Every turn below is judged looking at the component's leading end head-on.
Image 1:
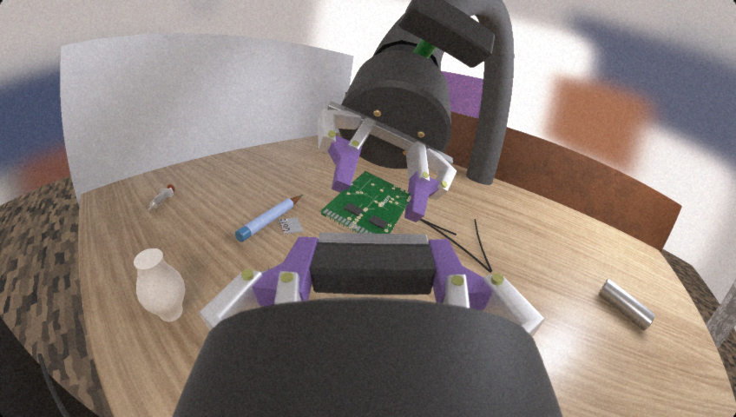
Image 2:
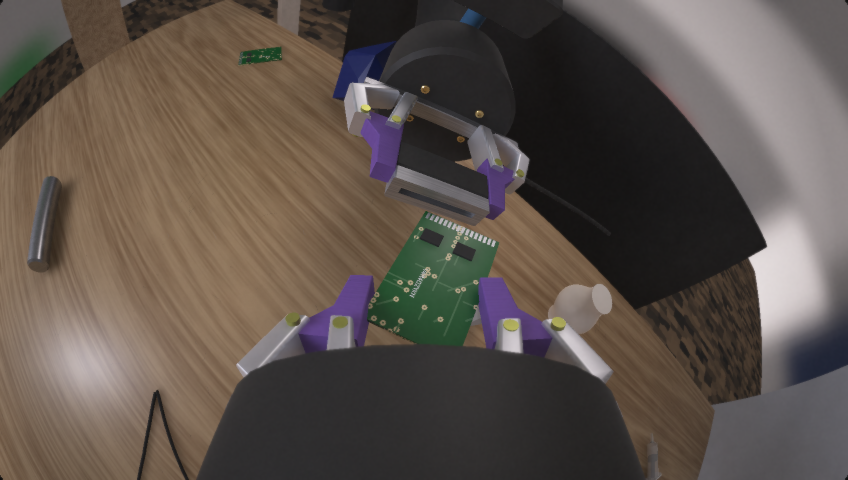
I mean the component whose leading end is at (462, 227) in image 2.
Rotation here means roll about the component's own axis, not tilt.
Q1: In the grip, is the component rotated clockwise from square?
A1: No
